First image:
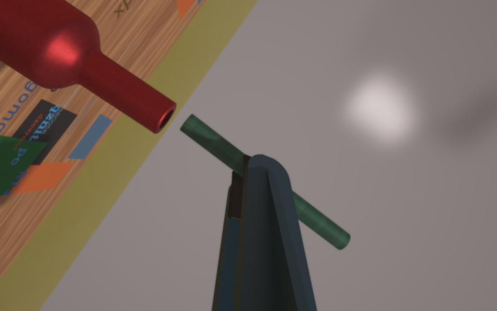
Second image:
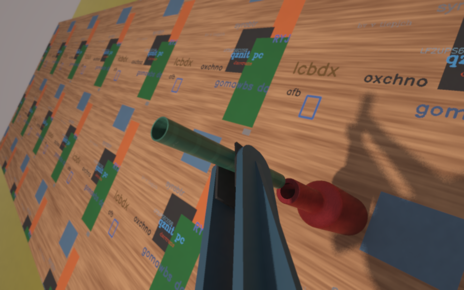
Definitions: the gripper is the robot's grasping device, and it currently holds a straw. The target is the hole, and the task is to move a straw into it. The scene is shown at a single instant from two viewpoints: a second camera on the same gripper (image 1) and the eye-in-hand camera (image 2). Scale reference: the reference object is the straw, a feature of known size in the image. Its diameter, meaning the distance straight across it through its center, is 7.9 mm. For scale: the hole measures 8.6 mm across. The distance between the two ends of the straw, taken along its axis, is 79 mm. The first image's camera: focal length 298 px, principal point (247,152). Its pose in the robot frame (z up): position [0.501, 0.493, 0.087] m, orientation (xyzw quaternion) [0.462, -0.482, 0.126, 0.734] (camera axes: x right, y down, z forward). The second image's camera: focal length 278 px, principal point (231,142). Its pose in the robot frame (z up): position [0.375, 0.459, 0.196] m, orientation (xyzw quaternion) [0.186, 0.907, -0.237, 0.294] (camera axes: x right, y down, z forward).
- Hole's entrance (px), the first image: (166,119)
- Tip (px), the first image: (186,121)
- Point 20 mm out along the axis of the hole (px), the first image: (212,149)
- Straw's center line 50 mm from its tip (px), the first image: (288,199)
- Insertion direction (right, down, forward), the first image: [-0.82, -0.56, -0.11]
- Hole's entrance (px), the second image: (287,190)
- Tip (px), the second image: (278,181)
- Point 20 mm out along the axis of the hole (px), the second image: (267,182)
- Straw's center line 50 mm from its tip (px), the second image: (218,154)
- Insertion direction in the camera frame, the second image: [0.62, 0.32, 0.71]
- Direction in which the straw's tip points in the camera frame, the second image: [0.58, 0.30, 0.76]
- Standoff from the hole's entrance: 6.1 mm
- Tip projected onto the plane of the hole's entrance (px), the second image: (284,183)
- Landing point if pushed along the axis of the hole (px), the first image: (172,112)

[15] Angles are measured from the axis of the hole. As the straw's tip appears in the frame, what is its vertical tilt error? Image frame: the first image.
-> Tip tilted up

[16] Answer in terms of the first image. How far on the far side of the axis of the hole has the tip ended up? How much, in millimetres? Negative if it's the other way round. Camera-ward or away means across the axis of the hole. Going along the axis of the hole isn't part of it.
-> 3.1

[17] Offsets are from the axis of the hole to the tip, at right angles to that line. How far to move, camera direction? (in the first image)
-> 3.1 mm toward the camera.

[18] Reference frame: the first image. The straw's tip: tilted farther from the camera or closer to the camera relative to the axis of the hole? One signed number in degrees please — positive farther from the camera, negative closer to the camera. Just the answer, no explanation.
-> 0
